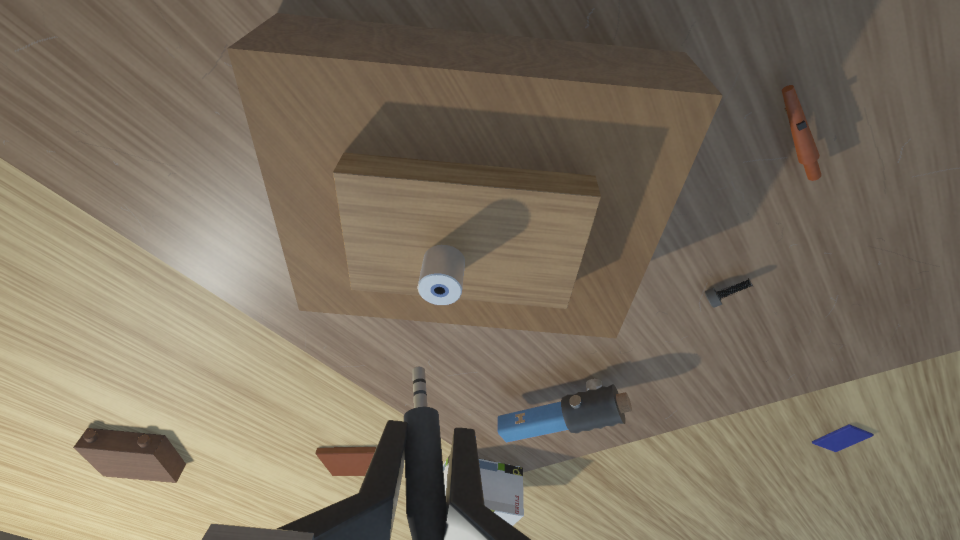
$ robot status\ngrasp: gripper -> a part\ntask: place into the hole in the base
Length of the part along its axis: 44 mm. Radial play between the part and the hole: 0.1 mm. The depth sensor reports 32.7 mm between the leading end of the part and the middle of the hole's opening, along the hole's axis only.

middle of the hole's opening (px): (439, 290)
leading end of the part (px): (418, 368)
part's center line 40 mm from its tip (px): (427, 526)
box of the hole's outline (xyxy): [434, 286, 445, 294]
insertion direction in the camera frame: [0.05, -0.67, 0.74]
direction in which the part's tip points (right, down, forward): [-0.14, -0.70, 0.70]
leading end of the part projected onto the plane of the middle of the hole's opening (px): (432, 286)
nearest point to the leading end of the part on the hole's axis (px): (426, 373)
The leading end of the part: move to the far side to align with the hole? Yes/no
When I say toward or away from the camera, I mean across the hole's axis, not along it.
yes
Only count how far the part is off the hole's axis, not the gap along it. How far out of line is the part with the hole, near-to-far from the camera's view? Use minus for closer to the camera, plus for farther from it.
-1.6 mm
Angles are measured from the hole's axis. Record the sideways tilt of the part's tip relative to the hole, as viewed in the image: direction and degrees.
Left, 11°
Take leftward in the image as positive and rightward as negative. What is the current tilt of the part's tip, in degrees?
11°
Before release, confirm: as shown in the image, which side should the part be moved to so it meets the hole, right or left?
Right
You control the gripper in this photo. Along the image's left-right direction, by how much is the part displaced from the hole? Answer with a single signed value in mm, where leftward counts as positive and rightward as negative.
+2.5 mm
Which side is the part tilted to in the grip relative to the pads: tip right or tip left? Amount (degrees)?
left, 11°
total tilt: 11°
